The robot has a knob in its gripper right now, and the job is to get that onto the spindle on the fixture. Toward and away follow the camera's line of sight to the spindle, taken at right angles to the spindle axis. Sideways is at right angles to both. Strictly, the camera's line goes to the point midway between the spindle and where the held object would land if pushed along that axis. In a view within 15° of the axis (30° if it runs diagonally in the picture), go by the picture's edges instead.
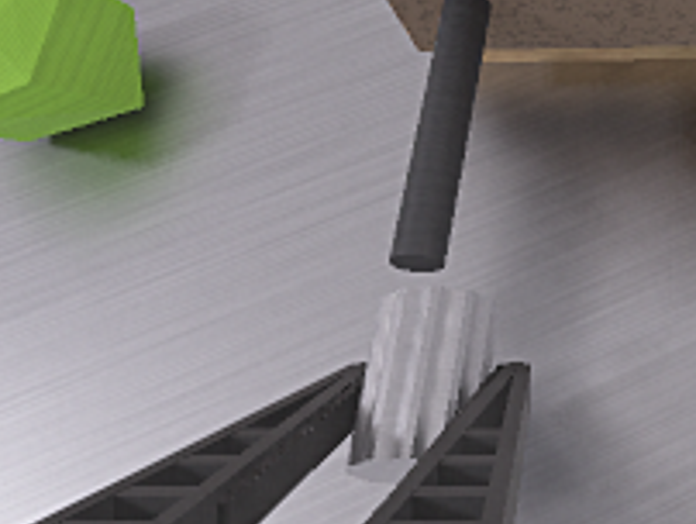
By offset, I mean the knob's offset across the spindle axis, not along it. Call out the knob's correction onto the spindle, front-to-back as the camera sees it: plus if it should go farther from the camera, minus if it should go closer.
-3.3 mm
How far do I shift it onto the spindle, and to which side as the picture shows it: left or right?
4.2 mm to the left
